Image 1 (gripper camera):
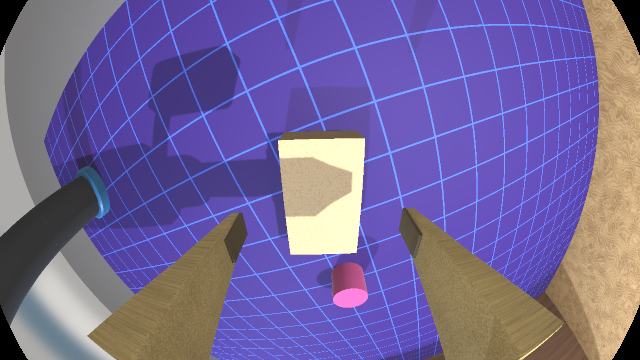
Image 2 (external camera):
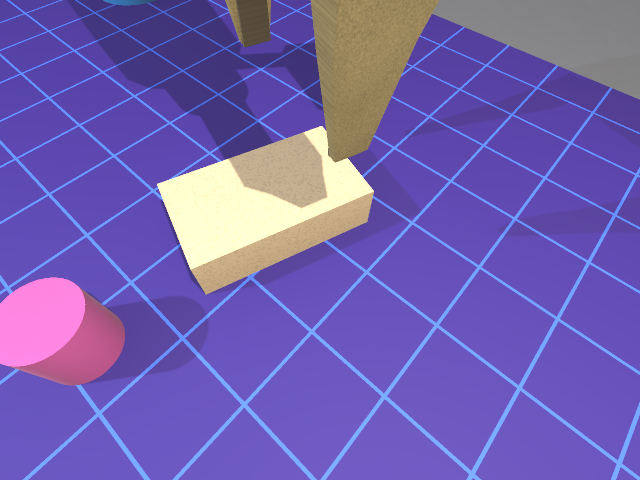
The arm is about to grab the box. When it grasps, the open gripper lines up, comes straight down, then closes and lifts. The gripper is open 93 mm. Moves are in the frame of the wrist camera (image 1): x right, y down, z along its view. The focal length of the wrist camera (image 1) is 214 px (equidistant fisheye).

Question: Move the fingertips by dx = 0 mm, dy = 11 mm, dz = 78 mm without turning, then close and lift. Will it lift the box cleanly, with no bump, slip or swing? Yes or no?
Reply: Yes

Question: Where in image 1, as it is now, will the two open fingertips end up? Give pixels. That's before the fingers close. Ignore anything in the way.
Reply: [273, 218] and [370, 215]

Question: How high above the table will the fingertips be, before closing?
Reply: 27 mm
